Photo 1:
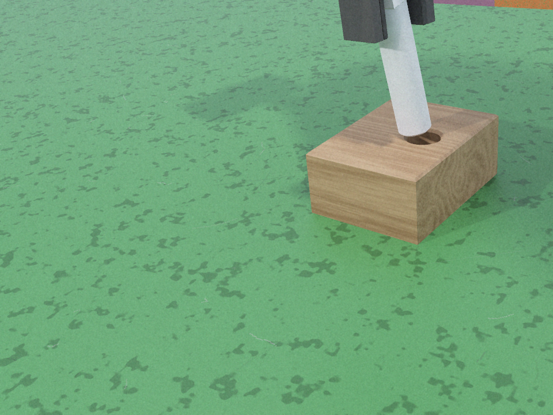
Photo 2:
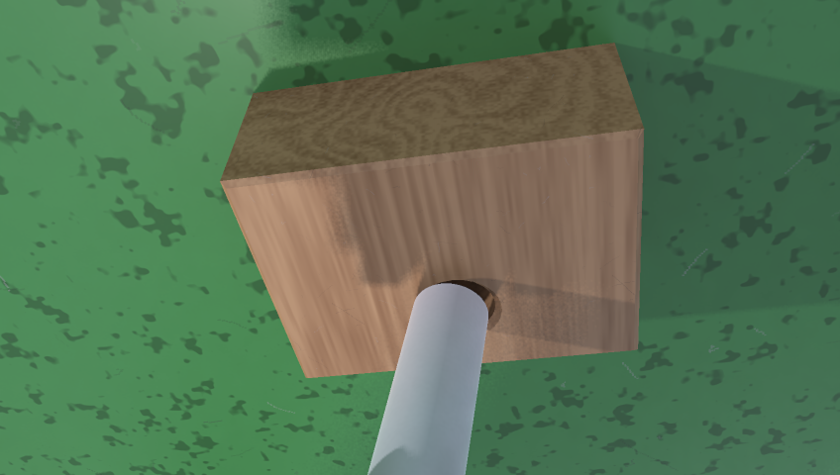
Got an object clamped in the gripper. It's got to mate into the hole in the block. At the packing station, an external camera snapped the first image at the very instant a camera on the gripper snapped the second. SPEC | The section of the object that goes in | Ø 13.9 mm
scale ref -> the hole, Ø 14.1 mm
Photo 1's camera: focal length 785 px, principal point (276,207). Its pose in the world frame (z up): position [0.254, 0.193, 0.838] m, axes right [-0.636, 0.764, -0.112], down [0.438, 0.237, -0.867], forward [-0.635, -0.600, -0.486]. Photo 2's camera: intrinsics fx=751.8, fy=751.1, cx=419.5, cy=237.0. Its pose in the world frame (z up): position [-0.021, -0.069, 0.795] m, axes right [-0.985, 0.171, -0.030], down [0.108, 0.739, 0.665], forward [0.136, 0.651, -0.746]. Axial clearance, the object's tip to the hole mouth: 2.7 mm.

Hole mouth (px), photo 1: (423,136)
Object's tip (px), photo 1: (415,129)
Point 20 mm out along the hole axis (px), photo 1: (422,91)
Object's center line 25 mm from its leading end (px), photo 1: (403,75)
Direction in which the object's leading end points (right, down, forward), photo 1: [0.27, 0.83, 0.49]
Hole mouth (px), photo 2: (458,310)
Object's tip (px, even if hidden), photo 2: (451,309)
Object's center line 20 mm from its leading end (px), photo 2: (434,390)
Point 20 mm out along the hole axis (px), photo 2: (459,397)
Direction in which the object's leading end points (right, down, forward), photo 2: [0.17, -0.59, 0.79]
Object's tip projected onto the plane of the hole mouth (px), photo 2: (451,298)
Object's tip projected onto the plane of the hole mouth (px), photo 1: (415,135)

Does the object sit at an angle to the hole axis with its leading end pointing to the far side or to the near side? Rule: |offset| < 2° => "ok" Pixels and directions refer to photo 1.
Far side

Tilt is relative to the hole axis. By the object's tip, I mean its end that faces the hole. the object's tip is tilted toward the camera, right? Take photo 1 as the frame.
no

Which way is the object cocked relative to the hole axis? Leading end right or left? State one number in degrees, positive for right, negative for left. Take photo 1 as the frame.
+9

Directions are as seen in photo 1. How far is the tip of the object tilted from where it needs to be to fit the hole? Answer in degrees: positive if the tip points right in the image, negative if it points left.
+9°

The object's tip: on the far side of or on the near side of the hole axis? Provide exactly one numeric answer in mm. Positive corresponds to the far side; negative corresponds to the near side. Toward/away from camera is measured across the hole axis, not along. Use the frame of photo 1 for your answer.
+1.2

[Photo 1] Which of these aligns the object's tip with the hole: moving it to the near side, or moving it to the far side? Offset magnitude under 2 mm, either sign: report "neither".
neither

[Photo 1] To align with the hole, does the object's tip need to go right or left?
Right

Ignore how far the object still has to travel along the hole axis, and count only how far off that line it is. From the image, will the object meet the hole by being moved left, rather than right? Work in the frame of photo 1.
No

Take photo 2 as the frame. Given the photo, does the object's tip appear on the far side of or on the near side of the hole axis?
Near side

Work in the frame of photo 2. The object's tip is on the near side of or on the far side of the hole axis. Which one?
Near side

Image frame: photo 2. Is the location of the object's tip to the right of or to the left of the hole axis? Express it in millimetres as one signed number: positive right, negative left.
-1.3

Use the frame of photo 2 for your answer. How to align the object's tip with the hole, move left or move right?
Right

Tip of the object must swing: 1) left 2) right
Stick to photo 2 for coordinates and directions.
1

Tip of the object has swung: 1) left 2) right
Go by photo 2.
2
